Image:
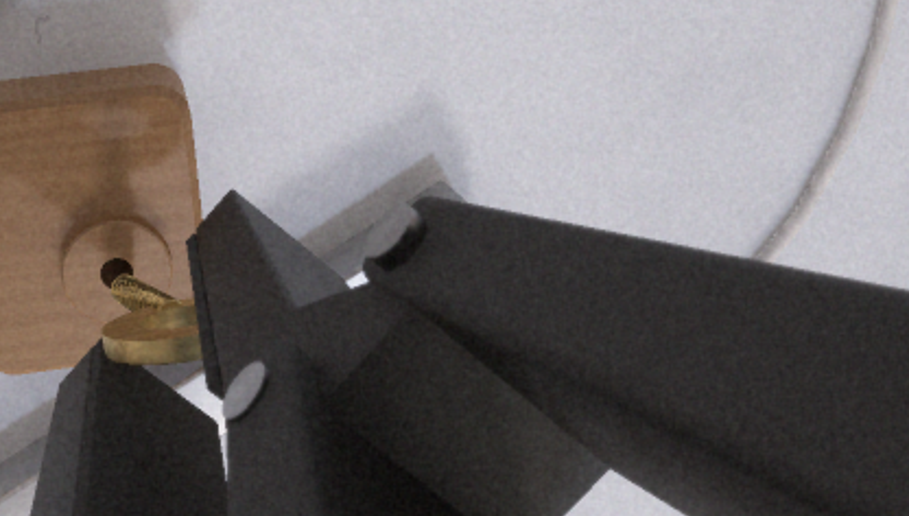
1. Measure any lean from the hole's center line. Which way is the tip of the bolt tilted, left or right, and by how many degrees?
Left, 13 degrees

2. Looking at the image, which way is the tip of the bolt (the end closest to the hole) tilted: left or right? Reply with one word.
left

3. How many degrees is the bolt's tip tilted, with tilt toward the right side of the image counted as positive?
-13°

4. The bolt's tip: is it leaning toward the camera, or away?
away

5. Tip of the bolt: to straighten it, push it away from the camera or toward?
Toward

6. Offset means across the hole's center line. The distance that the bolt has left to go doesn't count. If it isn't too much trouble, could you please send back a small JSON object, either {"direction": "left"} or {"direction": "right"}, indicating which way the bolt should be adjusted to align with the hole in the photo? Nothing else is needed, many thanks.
{"direction": "left"}

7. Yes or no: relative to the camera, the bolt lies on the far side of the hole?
Yes

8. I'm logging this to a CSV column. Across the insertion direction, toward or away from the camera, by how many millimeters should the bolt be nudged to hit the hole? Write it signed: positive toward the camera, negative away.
0.9
